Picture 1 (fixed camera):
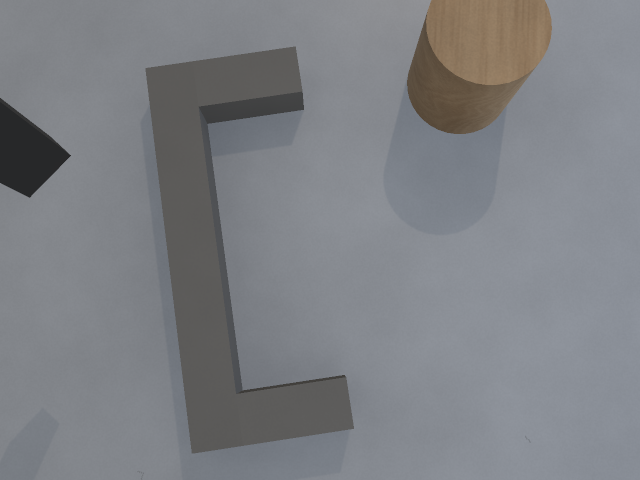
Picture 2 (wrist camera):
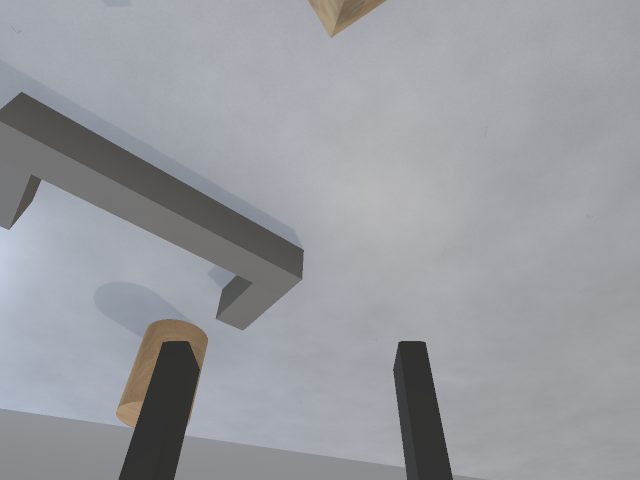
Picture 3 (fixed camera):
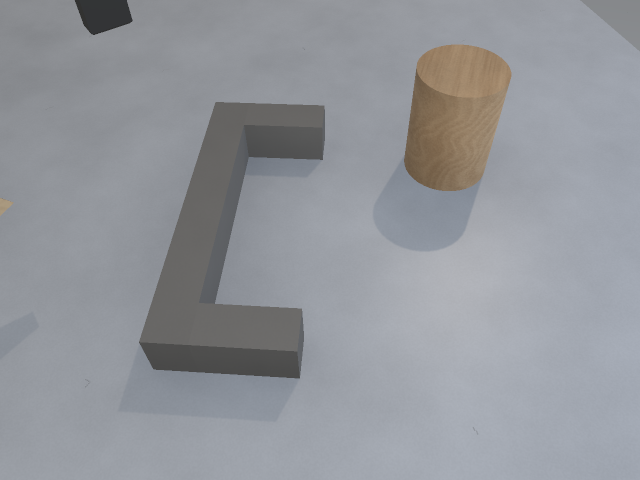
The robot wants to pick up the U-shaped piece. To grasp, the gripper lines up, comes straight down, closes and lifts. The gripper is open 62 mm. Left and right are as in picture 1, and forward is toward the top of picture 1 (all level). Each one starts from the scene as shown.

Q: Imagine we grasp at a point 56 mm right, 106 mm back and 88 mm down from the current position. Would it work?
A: No.

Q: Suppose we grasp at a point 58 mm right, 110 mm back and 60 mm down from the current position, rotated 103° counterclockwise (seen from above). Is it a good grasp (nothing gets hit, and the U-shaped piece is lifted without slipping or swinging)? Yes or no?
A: No

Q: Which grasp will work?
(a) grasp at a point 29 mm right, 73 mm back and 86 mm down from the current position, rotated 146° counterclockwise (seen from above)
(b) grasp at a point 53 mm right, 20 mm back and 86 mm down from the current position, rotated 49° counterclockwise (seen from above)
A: (b)

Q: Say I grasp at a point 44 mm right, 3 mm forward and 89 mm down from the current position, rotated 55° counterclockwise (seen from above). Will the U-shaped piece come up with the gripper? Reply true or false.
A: true

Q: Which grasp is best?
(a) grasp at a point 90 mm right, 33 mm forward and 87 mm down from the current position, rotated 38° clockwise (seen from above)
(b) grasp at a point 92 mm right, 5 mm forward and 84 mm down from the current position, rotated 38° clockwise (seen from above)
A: (a)

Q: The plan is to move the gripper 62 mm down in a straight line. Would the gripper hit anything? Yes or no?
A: No

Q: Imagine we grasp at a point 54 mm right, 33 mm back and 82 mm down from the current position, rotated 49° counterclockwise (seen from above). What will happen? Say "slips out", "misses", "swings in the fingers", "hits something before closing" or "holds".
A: holds

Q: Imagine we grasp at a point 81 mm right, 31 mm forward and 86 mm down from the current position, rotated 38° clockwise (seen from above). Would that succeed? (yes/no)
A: yes

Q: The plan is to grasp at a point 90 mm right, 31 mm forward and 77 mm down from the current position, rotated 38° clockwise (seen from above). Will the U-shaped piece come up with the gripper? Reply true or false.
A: true
